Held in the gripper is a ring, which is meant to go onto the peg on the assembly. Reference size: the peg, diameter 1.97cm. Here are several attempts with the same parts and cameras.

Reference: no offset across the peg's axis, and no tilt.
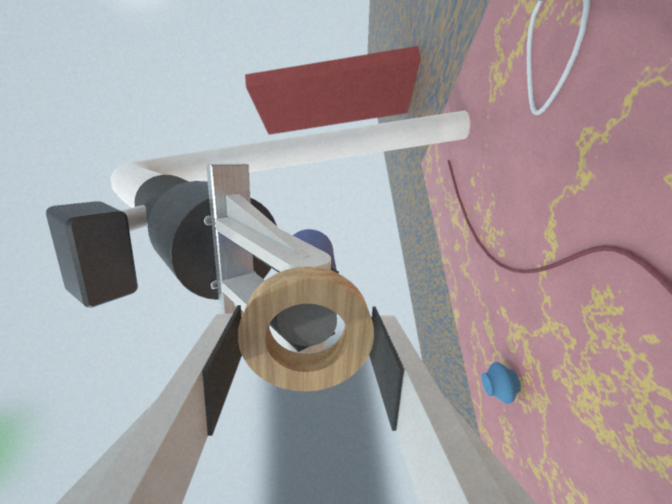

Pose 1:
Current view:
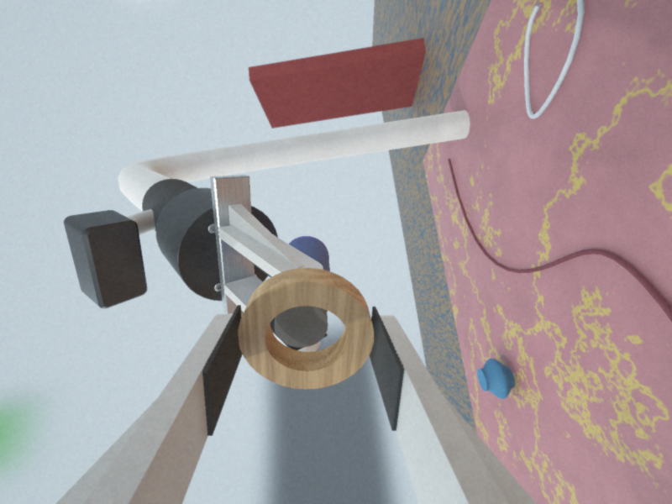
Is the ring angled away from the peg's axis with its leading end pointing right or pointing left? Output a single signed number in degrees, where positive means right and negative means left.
1
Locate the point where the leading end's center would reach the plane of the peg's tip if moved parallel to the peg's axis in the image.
(308, 306)

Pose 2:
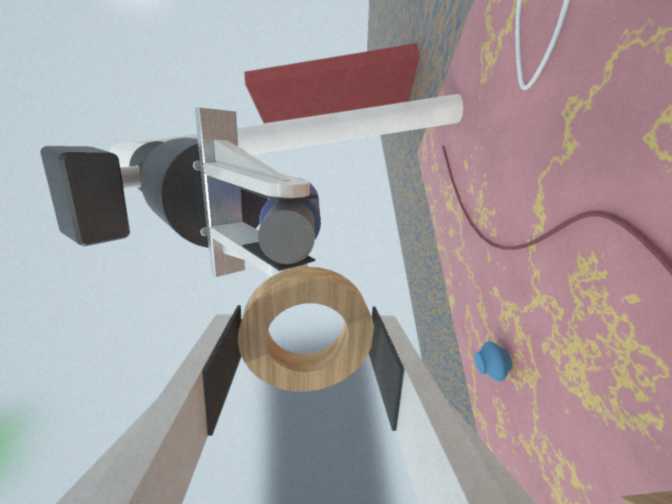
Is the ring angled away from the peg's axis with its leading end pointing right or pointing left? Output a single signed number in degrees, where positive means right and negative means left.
-4
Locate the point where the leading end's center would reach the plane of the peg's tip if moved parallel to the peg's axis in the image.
(307, 297)

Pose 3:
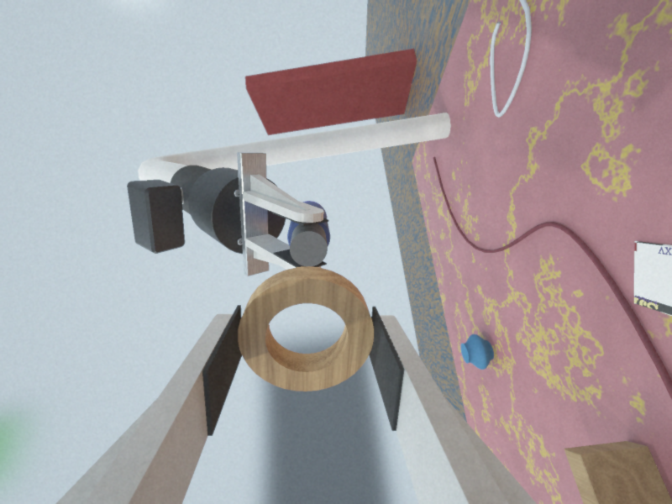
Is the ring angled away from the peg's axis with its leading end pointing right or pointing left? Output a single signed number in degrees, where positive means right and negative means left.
0
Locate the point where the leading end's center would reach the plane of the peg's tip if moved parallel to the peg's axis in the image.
(308, 253)
